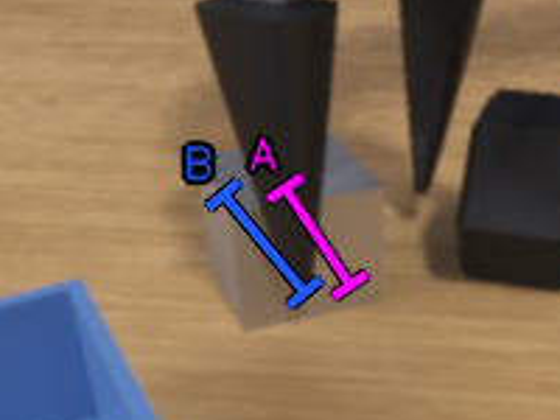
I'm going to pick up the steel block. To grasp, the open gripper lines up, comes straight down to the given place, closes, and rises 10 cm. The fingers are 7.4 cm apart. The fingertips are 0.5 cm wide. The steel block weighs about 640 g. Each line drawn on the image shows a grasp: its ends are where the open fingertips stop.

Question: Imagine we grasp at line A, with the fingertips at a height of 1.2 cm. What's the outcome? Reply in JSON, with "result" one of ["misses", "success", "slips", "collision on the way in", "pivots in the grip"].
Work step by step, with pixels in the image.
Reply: Open fingertips: (285, 188) and (349, 285)
Way in: clear.
The fingers overlap it by 2.8 cm from their tips.
Width at the pads: 4.5 cm
Once gripped, the pads press on it about 5° from head-on.
Weight: about 640 g
Center of mass: (289, 229), 1.1 cm horizontally from the middle of where it's gripped
The pads can hold that.
Answer: {"result": "success"}
